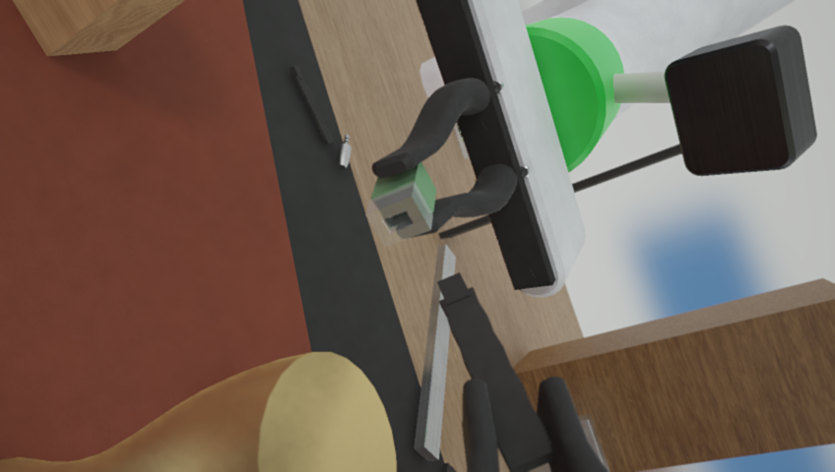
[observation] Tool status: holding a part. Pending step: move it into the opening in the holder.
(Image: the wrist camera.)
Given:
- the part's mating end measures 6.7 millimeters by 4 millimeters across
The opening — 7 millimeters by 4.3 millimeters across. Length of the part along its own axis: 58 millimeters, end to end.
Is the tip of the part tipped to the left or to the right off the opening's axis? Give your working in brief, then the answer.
Tip at (450, 282)
50 mm back along its center line: (517, 429)
If it were straight, that would be at (438, 441)
The difference has a component of 76.0 px to the right
At about 5.13 px/mm, that's 76.0 / 5.13 = 14.8 mm
Its back end leans asin(14.8 / 50) = 17° that way, so its tip points to the left
=> left
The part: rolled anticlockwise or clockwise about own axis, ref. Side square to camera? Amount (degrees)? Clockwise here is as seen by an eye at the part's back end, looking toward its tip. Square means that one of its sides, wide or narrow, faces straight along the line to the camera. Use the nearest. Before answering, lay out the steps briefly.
Across its tip, its midline runs from (438, 286) to (461, 277)
Square to the camera, that would run from (439, 287) to (461, 276)
So it's rolled about 2° clockwise
=> 2° clockwise
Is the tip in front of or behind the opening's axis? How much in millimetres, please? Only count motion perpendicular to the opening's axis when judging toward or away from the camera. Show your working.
Tip at (450, 282), opening at (398, 222)
Gap along the axis ≈ 8.1 mm
Pushed straight in, it lands at (451, 264)
Its miss has a component of 33.4 px away from the viewer
Scale that way ≈ 2.95 px/mm
Offset = 33.4 / 2.95 = 11.3 mm
=> 11.3 mm behind
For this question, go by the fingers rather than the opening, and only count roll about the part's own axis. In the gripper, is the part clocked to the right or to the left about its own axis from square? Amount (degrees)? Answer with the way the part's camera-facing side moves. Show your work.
Across its tip, its midline runs from (438, 286) to (461, 277)
Square in the fingers, that would run from (438, 283) to (462, 280)
So it's rolled about 18° to the left
=> 18° left
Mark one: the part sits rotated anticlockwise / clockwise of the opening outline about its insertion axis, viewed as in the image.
clockwise
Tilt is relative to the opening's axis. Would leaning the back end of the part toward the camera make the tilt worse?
Yes
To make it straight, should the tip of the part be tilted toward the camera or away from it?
The tip should be tilted 5° toward the camera.
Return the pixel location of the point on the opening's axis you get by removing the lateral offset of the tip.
(394, 239)
